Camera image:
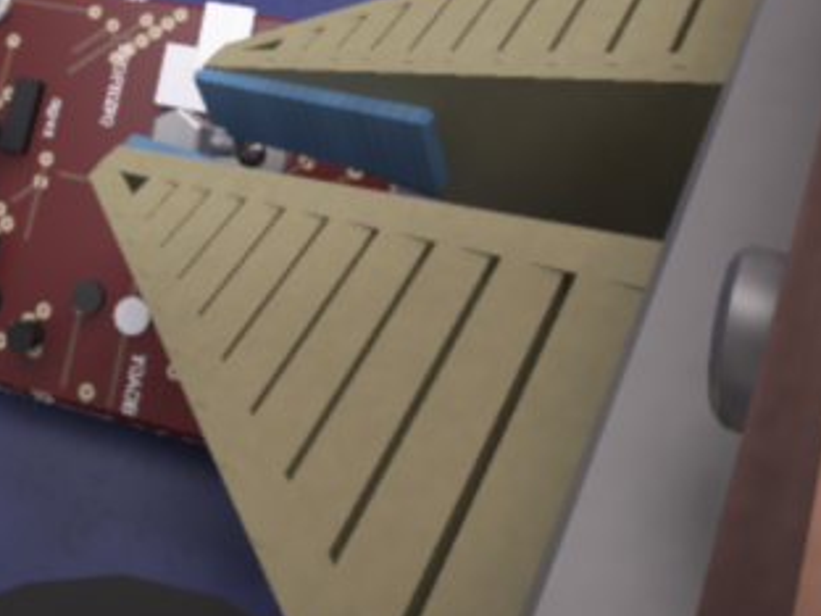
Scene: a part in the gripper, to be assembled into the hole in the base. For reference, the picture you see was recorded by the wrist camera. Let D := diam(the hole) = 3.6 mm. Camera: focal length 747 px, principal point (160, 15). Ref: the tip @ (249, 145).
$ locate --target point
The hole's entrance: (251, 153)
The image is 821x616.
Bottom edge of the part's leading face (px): (250, 158)
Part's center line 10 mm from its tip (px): (212, 141)
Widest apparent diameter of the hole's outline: 31 px
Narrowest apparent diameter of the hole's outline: 30 px
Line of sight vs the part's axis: 21 degrees
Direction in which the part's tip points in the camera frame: [0.47, 0.18, 0.87]
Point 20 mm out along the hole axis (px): (244, 119)
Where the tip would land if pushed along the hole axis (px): (251, 153)

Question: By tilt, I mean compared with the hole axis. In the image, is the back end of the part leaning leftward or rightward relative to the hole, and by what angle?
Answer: Leftward, 19°

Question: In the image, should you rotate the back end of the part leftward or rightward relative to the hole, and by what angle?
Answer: Rightward, 19°

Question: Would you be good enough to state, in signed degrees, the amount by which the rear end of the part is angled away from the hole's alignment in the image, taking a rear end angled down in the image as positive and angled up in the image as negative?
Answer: +7°

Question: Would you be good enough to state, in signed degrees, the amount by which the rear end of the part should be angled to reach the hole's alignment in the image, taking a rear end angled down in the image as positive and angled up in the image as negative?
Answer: -7°
